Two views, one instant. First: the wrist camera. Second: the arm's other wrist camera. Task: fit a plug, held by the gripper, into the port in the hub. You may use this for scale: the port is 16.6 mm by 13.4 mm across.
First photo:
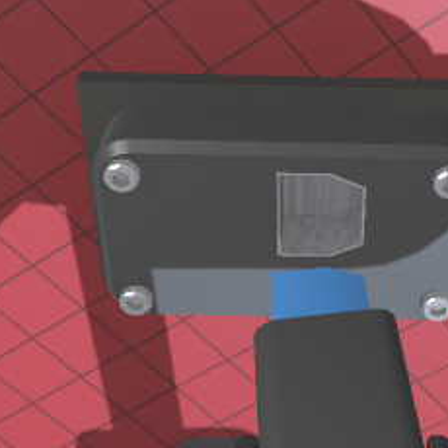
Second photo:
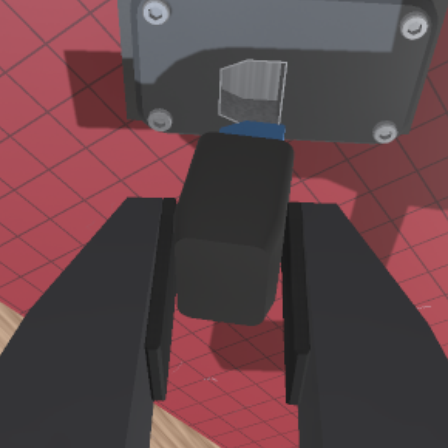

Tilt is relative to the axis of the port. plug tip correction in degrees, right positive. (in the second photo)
-8

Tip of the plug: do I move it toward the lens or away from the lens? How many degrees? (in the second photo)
Toward the lens, 5°

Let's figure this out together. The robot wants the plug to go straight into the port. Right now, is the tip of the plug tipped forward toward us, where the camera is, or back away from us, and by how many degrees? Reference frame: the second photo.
Back away from us, 5 degrees.

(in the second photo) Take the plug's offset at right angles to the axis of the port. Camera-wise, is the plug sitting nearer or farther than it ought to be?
farther
